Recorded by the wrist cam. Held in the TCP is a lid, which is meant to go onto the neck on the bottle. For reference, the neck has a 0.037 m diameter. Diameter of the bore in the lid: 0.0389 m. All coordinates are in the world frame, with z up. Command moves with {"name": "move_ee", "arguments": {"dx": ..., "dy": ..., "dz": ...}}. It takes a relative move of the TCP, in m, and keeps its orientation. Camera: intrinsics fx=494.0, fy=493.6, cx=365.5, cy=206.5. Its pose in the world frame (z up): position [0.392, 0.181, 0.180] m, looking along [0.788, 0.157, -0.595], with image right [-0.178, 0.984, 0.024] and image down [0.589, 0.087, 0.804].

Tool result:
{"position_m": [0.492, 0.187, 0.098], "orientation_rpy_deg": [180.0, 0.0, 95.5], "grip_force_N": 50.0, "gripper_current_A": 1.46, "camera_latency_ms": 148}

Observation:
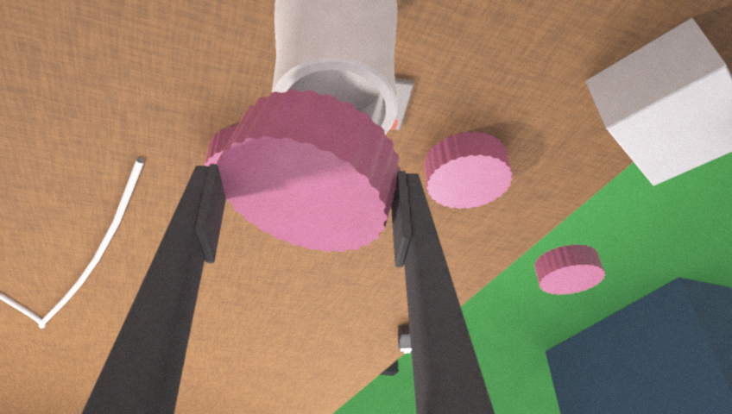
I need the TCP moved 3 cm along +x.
{"name": "move_ee", "arguments": {"dx": 0.030, "dy": 0.000, "dz": 0.000}}
